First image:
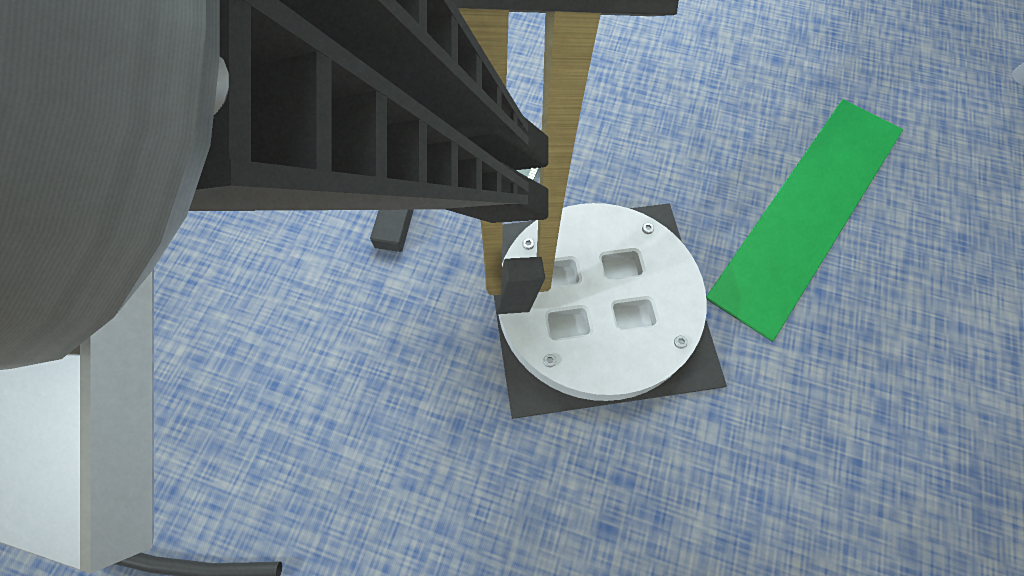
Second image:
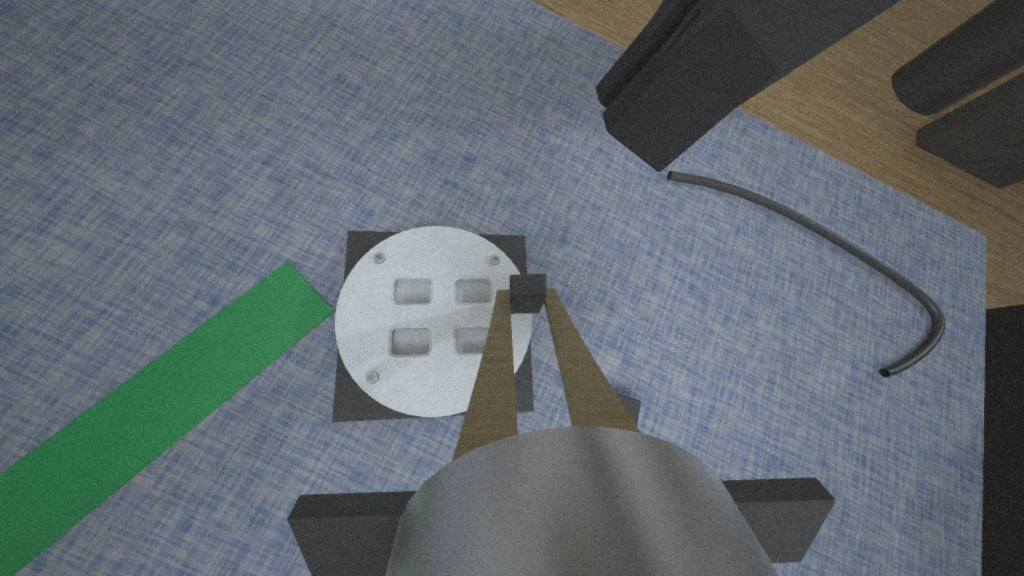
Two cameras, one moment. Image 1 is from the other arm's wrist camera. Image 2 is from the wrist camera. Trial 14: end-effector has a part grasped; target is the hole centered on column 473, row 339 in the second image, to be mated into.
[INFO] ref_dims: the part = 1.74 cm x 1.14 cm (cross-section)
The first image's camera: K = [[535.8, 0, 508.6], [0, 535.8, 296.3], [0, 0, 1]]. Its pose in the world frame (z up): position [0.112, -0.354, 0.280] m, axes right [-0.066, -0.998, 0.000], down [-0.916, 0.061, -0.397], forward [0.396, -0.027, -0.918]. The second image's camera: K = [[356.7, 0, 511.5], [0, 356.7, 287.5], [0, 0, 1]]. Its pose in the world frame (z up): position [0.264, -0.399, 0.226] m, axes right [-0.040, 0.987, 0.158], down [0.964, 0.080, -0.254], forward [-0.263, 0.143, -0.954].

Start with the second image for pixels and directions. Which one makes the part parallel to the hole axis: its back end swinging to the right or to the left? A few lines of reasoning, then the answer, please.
Tip at [524, 304]
30 mm back along its center line: [527, 291]
If it were straight, that would be at [535, 291]
The difference has a component of 8.3 px to the left
At about 1.95 px/mm, that's 8.3 / 1.95 = 4.3 mm
Its back end leans asin(4.3 / 30) = 8° that way, so its tip points to the right
So: right

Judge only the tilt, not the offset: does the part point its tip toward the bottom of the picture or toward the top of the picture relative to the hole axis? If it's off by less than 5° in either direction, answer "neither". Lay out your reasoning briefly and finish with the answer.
Tip at [524, 304]
30 mm back along its center line: [527, 291]
If it were straight, that would be at [535, 291]
The difference has a component of 0.4 px toward the top of the picture
At about 1.93 px/mm, that's 0.4 / 1.93 = 0.2 mm
Its back end leans asin(0.2 / 30) = 0° that way
So: neither

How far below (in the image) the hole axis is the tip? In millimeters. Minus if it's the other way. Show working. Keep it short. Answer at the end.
Tip at [524, 304], hole at [473, 339]
Gap along the axis ≈ 10.1 mm
Pushed straight in, it lands at [520, 307]
Its miss has a component of 33.3 px toward the top of the picture
Scale that way ≈ 1.66 px/mm
Offset = 33.3 / 1.66 = 20.1 mm
So: -20.1

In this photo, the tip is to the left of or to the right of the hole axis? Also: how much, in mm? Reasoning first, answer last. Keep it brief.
Tip at [524, 304], hole at [473, 339]
Gap along the axis ≈ 10.1 mm
Pushed straight in, it lands at [520, 307]
Its miss has a component of 47.0 px to the right
Scale that way ≈ 1.67 px/mm
Offset = 47.0 / 1.67 = 28.1 mm
So: right, 28.1 mm

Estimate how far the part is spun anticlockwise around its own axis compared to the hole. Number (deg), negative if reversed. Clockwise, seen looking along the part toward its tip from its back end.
-1
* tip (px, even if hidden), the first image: [511, 303]
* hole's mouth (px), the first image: [558, 272]
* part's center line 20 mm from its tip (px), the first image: [517, 287]
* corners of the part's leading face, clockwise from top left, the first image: [495, 296], [525, 294], [528, 311], [497, 313]
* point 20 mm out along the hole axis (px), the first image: [562, 255]
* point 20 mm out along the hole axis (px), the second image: [475, 335]
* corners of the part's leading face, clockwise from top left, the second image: [510, 296], [537, 295], [538, 312], [510, 312]
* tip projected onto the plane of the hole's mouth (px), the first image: [511, 311]
